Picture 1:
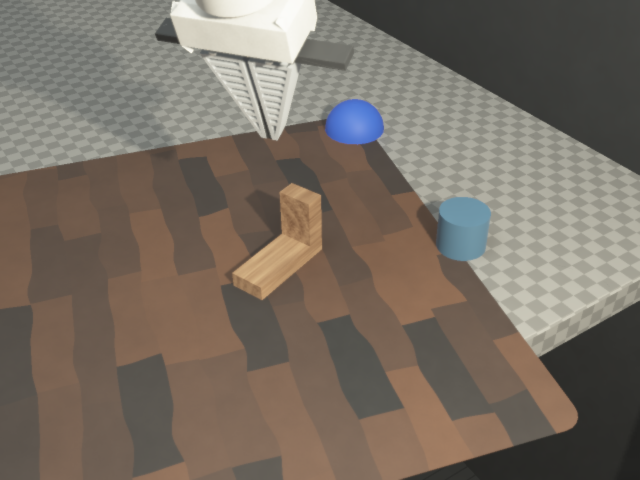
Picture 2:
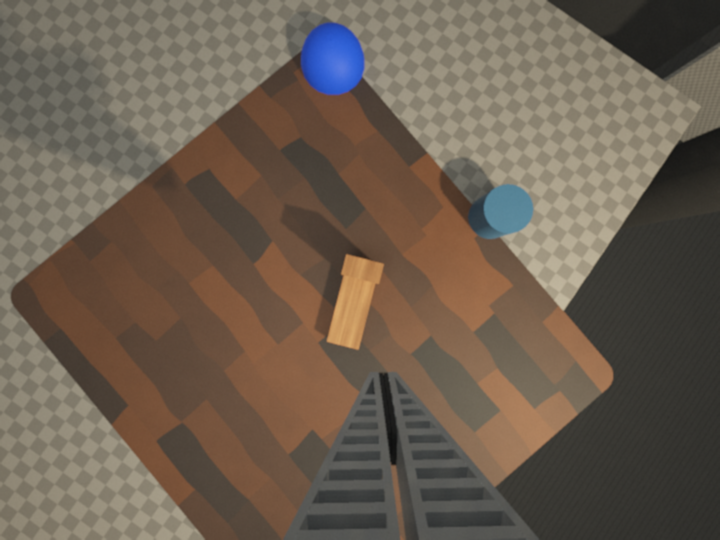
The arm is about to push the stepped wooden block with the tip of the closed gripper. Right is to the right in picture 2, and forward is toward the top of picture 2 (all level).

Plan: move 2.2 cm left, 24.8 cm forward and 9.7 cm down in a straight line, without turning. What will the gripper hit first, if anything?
Nothing
